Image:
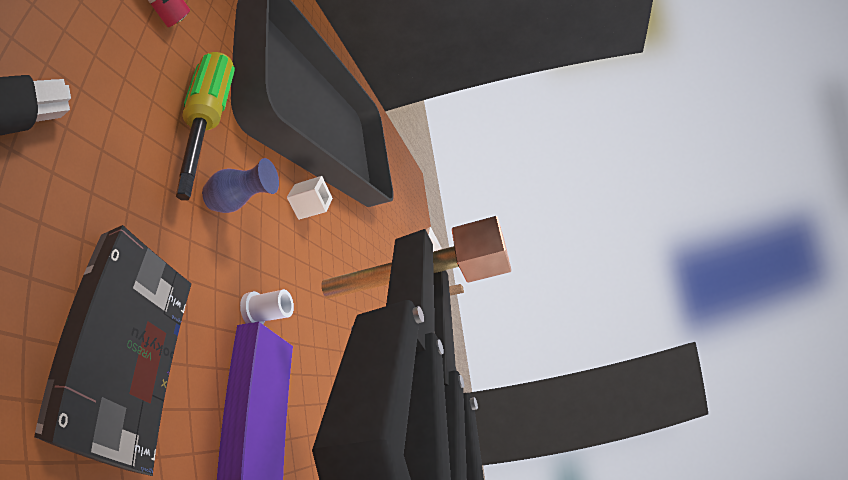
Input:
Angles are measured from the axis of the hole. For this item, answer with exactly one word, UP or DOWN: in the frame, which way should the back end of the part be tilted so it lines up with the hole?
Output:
DOWN

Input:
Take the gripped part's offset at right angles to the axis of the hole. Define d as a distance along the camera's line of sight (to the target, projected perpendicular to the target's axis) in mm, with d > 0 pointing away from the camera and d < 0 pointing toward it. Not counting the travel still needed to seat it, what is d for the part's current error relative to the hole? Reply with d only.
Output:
-2.5

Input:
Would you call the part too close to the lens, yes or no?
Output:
Yes

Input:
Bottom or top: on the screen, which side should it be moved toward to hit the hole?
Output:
bottom

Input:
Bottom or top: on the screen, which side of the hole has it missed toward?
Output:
top

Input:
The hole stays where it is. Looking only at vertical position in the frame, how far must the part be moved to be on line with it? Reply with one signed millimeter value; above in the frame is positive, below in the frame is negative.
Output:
-3.0 mm
